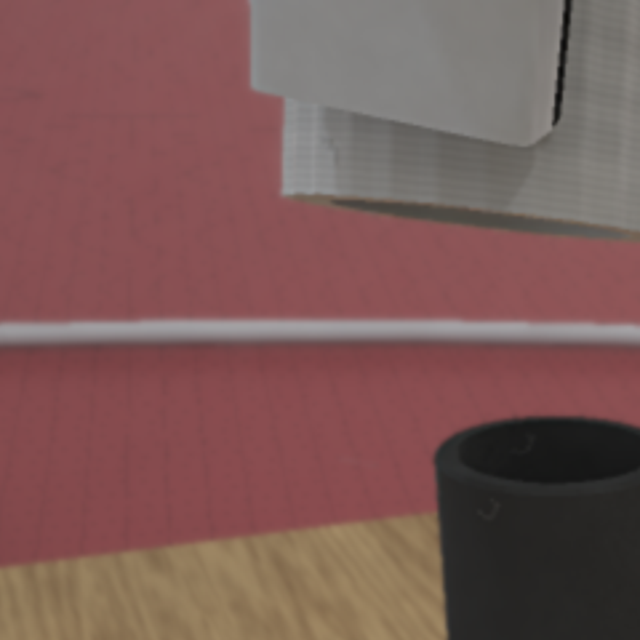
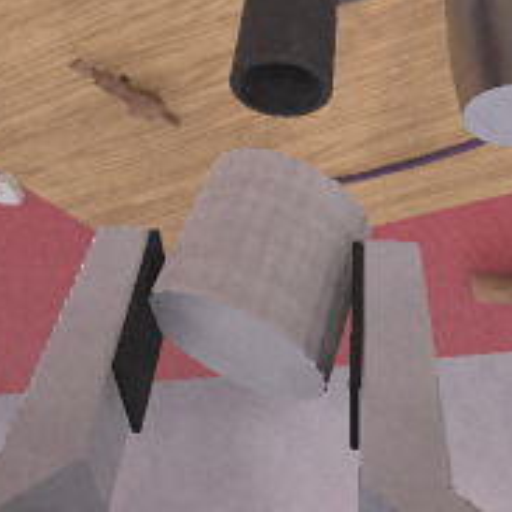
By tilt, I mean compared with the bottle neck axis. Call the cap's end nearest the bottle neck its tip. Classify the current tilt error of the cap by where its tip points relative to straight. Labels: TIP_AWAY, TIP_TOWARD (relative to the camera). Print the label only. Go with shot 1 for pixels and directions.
TIP_TOWARD
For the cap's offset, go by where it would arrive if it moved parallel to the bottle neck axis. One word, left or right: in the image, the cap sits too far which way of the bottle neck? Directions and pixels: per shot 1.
left
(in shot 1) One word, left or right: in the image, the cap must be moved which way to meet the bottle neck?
right
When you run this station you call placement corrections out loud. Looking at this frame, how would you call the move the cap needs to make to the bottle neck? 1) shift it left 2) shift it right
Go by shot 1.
2
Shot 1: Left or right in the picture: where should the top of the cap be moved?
Left
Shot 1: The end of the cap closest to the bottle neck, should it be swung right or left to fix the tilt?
It should be swung right.
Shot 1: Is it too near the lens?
Yes
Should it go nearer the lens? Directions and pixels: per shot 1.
No
